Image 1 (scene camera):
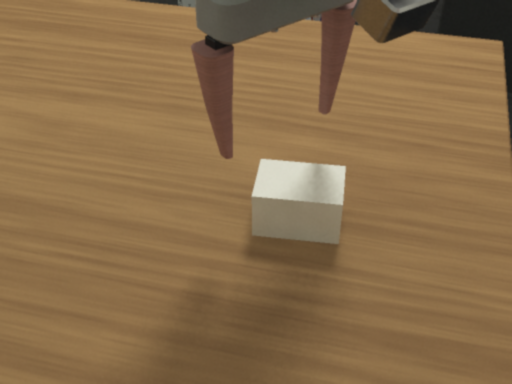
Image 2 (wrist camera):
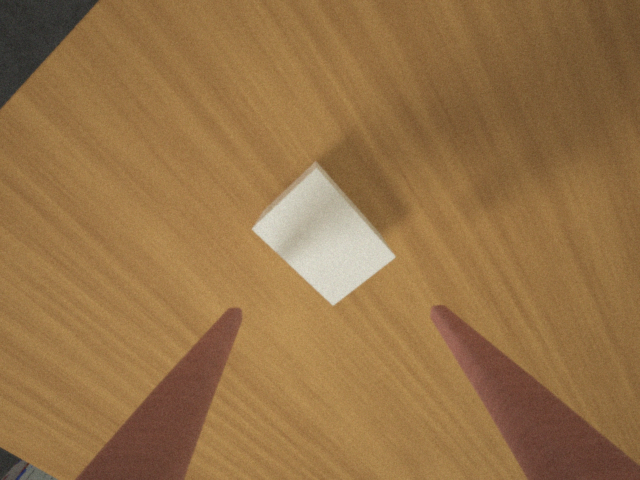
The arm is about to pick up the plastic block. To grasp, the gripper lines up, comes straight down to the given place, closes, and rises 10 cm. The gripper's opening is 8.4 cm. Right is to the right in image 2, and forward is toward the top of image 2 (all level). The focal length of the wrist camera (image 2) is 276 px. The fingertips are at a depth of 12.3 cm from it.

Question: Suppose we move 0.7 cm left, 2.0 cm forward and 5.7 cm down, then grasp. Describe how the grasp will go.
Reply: It's held firmly, and lifts cleanly.

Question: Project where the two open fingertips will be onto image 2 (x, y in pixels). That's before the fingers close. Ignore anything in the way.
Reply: (250, 230) and (387, 229)

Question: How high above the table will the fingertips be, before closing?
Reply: 1.2 cm

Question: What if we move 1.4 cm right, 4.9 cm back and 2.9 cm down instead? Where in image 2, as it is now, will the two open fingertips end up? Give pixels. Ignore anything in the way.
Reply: (285, 352) and (423, 350)

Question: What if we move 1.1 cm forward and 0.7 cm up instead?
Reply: (235, 301) and (441, 298)

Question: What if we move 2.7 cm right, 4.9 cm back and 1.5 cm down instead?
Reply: (306, 370) and (455, 368)

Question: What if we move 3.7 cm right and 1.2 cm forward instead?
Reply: (326, 290) and (519, 288)
